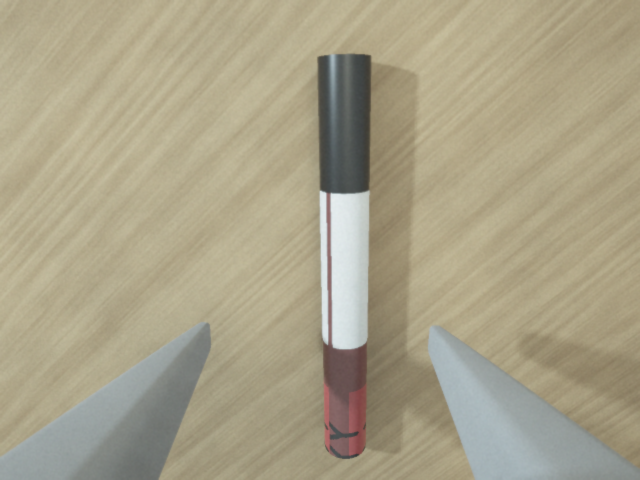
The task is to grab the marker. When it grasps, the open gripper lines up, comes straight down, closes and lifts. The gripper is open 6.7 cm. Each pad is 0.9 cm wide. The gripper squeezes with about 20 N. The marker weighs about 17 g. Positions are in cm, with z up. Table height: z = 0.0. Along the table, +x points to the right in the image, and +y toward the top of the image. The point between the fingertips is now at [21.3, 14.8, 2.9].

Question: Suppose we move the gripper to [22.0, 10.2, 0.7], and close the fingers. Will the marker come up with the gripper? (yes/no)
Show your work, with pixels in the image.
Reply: Open fingertips: [251, 413] and [426, 415]
Their height above the table: 0.7 cm
Way in: clear.
The fingers overlap it by 0.9 cm from their tips.
Width at the pads: 1.5 cm
Once gripped, the pads press on it head-on.
Weight: about 17 g
Center of mass: [344, 274], 5.7 cm horizontally from the middle of where it's gripped
The pads can hold that.
Answer: yes

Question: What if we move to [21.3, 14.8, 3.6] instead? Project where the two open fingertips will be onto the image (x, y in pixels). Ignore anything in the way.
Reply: [204, 346] and [434, 349]

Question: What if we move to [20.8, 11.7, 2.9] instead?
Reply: [202, 420] and [406, 423]
